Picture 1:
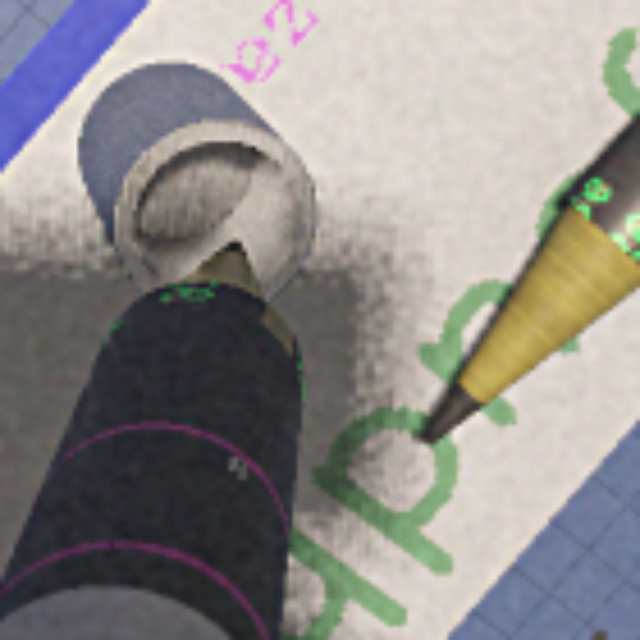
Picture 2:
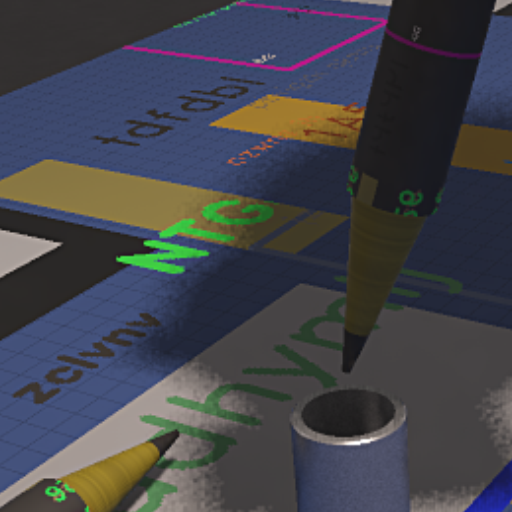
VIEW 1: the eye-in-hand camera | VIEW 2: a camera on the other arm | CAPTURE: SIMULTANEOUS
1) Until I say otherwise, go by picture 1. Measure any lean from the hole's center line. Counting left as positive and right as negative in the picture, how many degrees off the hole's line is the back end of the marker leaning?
16.4°

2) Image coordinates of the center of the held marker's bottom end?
[234, 247]

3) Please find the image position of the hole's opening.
[217, 222]

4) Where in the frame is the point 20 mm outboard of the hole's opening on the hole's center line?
[257, 279]

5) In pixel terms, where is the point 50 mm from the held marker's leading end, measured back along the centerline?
[186, 437]

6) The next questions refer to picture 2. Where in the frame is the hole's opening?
[348, 412]

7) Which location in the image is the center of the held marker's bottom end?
[346, 371]

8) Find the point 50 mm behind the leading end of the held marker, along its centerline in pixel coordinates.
[408, 135]

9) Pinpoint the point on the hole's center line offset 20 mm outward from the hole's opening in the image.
[342, 324]

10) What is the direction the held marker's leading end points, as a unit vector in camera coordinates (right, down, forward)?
[-0.25, 0.88, 0.40]

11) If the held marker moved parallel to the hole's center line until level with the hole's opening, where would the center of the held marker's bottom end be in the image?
[348, 412]

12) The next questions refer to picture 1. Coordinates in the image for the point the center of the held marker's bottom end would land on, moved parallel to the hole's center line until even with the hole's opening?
[217, 222]
